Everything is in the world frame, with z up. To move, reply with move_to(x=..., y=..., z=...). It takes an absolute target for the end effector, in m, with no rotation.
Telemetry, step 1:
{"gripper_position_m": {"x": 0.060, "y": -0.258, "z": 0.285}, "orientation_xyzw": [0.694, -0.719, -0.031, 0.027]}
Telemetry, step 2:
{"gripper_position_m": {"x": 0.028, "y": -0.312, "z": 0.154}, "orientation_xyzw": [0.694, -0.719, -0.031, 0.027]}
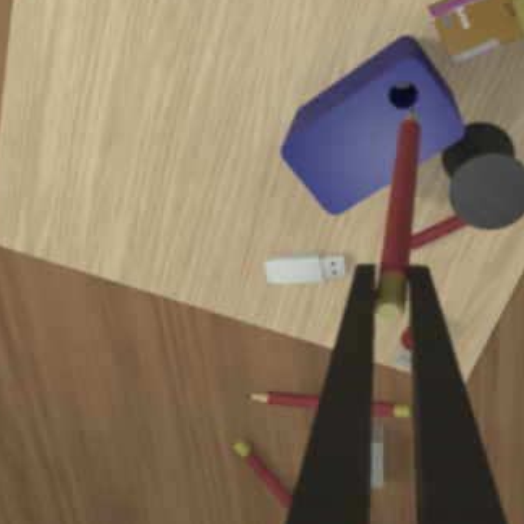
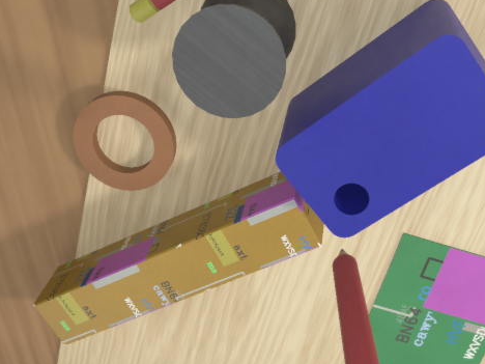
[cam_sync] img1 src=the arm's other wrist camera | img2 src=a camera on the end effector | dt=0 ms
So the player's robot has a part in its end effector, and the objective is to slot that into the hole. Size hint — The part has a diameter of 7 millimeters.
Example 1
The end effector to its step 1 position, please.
move_to(x=0.060, y=-0.258, z=0.285)
